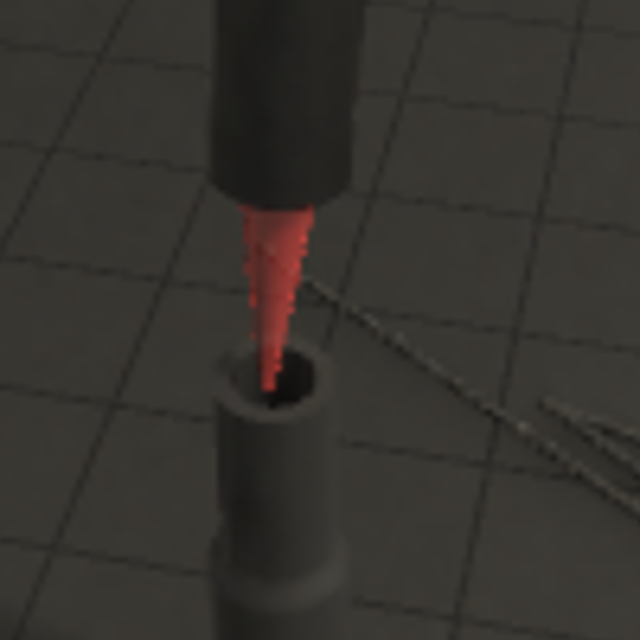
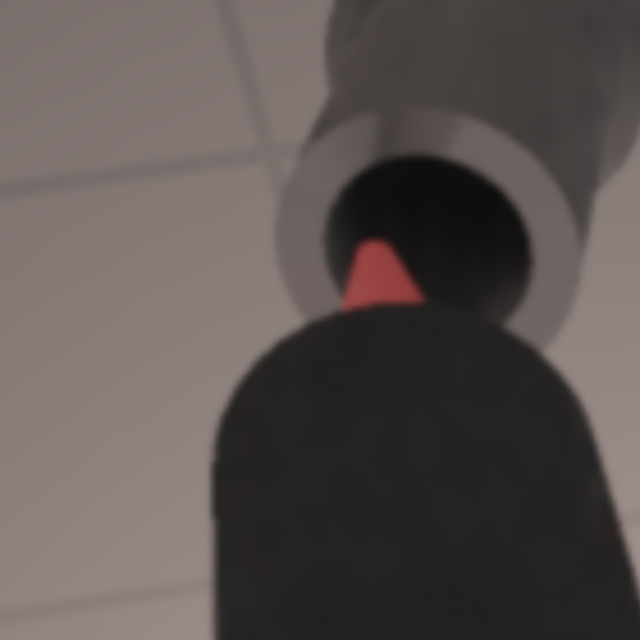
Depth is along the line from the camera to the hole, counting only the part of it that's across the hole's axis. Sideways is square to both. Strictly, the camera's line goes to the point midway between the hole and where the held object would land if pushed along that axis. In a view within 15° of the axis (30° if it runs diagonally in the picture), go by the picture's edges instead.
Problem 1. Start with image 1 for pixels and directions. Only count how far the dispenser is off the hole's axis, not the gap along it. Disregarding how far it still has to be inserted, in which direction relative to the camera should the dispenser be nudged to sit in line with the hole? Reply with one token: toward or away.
away
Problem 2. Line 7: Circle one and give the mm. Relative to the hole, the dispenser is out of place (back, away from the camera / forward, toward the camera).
Forward, toward the camera, 3 mm
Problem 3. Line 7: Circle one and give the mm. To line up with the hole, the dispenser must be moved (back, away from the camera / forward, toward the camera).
Back, away from the camera, 3 mm
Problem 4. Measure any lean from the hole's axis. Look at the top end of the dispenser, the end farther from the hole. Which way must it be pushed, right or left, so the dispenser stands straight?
Left
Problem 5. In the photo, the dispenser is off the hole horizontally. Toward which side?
The left side
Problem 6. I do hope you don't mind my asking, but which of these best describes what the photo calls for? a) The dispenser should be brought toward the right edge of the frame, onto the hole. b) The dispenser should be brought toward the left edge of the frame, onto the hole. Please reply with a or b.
a
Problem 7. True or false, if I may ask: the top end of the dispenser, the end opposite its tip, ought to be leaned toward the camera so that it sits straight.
True
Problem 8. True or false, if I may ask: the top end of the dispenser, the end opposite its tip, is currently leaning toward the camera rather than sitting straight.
False
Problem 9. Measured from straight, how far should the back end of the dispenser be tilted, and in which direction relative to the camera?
8°, toward the camera
